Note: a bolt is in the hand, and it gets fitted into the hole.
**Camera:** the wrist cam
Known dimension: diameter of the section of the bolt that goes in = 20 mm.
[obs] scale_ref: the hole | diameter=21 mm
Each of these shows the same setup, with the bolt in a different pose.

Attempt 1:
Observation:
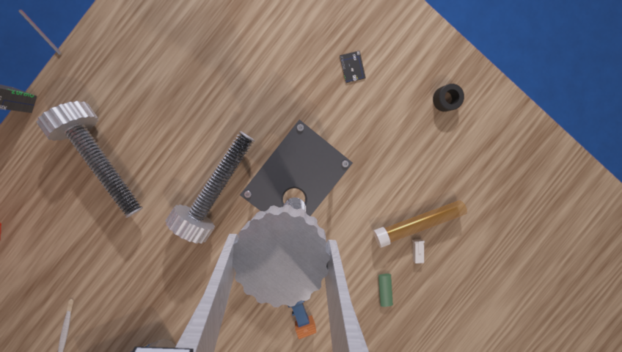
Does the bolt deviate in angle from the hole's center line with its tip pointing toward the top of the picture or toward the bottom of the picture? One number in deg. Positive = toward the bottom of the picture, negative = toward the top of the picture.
-1

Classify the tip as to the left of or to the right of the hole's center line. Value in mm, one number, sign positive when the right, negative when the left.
0.1

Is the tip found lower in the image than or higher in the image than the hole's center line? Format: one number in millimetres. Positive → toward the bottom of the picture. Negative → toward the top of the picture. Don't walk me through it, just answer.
3.8

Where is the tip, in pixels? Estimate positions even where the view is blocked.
[294, 208]

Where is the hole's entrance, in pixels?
[294, 199]

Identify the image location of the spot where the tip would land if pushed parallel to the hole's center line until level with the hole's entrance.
[294, 203]

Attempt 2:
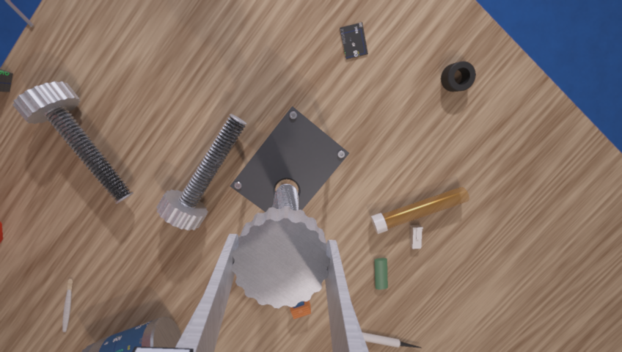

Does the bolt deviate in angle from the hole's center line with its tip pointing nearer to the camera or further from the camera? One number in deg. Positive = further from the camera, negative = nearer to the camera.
0

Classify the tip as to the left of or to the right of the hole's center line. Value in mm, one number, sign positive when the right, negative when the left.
0.0

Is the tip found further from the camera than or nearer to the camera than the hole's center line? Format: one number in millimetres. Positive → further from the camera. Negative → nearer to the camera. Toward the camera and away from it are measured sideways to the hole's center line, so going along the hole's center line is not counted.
0.0

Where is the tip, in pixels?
[286, 194]

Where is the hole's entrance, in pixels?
[286, 191]

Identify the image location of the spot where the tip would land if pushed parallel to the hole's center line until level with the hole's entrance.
[286, 191]

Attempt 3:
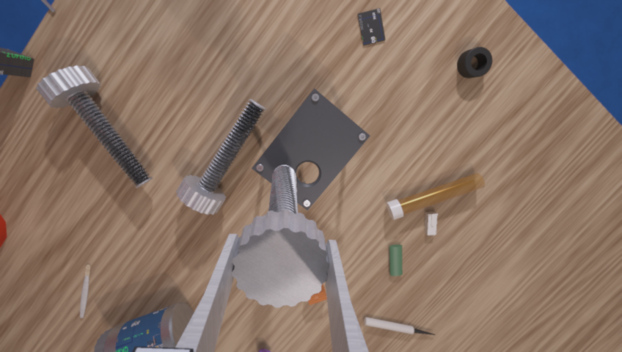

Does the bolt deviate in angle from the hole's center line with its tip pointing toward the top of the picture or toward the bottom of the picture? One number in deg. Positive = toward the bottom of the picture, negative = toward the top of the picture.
-10

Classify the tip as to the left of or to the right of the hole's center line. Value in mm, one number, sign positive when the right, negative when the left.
-21.0

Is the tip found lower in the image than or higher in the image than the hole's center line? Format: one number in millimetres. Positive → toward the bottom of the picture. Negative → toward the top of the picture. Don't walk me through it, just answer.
-2.6

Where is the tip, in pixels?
[284, 175]

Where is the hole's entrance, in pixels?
[307, 173]

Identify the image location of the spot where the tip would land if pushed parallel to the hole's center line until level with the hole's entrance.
[284, 171]
